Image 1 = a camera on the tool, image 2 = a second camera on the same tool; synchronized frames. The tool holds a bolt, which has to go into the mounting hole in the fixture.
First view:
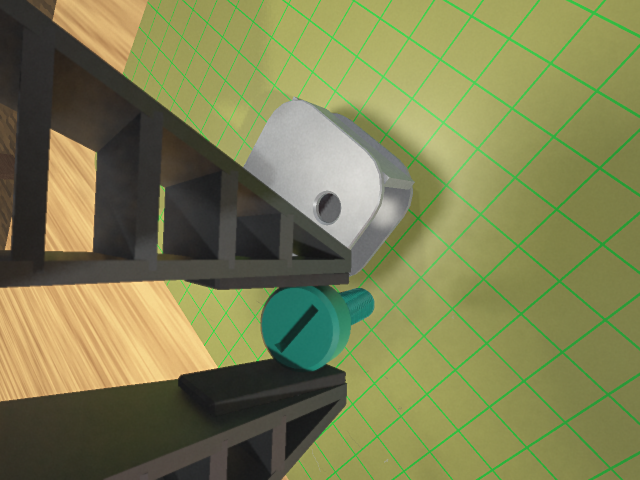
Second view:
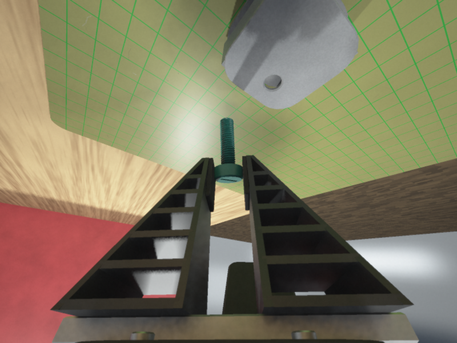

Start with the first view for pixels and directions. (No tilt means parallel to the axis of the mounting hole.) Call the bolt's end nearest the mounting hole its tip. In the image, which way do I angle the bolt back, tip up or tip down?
Tip up
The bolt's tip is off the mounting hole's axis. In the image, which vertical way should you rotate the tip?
Up
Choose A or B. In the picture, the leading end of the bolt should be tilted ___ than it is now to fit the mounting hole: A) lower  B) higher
B
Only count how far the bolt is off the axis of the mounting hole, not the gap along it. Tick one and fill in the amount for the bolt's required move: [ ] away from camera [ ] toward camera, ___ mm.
Away from camera, 12.4 mm
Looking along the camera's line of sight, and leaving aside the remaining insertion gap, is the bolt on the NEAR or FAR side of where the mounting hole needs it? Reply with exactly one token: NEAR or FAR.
NEAR
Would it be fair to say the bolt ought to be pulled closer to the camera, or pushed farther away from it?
pushed
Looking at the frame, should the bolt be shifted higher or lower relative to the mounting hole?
Higher
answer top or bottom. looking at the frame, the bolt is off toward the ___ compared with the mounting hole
bottom
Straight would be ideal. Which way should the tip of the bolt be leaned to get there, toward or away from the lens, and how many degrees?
Toward the lens, 12°
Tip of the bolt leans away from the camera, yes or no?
Yes
